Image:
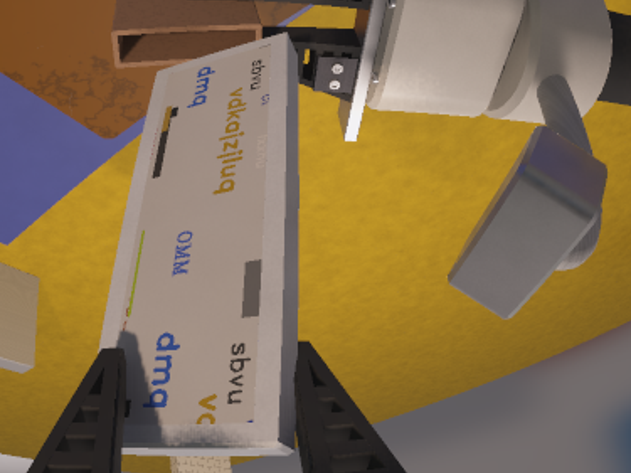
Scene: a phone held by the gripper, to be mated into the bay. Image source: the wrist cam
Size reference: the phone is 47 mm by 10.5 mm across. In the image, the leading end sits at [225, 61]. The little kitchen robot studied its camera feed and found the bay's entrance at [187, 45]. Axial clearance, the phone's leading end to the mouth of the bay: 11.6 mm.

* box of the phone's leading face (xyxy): [161, 33, 294, 87]
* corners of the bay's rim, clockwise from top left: [117, 35], [256, 29], [254, 56], [120, 63]
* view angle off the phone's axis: 40°
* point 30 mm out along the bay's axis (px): [191, 94]
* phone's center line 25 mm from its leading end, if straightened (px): [233, 105]
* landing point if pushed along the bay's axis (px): [222, 43]

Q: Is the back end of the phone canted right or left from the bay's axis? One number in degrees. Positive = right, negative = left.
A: -10

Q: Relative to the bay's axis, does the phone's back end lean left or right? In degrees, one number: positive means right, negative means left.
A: -10

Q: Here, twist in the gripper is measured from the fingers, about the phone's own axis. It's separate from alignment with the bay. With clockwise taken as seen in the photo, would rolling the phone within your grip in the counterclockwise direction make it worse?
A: Yes

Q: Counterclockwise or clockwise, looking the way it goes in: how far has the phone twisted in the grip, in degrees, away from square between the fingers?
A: counterclockwise, 26 degrees

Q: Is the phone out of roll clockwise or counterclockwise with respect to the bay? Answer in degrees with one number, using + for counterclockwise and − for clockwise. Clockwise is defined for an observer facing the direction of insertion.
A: +26

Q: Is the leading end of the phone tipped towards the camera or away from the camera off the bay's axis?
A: towards

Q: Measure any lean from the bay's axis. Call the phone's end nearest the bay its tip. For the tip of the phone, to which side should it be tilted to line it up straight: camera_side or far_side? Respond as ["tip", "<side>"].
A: ["tip", "far_side"]
